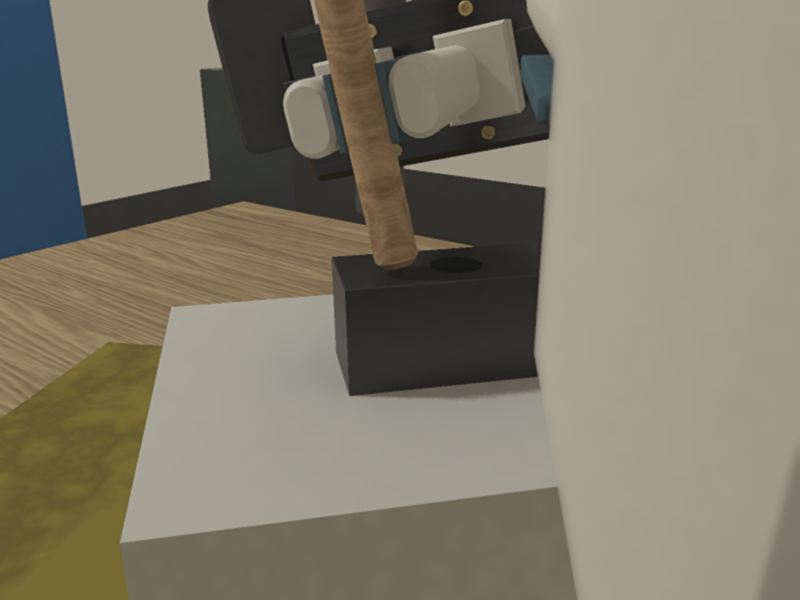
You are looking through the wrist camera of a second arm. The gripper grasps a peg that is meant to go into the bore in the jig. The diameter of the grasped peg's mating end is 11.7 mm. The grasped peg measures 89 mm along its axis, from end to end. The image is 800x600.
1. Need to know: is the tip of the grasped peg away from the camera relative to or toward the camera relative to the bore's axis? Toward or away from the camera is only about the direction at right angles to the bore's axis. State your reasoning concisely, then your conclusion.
Tip at (398, 265), bore at (456, 264)
Gap along the axis ≈ 2.4 mm
Pushed straight in, it lands at (398, 273)
Its miss has a component of 8.4 px toward the camera
Scale that way ≈ 1.12 px/mm
Offset = 8.4 / 1.12 = 7.5 mm
=> toward

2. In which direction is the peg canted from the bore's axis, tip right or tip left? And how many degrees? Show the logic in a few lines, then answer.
Tip at (398, 265)
50 mm back along its center line: (355, 74)
If it were straight, that would be at (395, 70)
The difference has a component of 40.6 px left
At about 4.04 px/mm, that's 40.6 / 4.04 = 10.0 mm
Its upper end leans asin(10.0 / 50) = 12° that way, so its tip points right
=> right, 12°

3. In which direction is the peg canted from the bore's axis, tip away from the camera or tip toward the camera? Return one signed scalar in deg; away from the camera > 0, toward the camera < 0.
-3
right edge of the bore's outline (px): (482, 264)
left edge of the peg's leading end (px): (384, 267)
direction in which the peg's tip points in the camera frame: [0.21, 0.93, 0.29]
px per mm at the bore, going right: 3.6
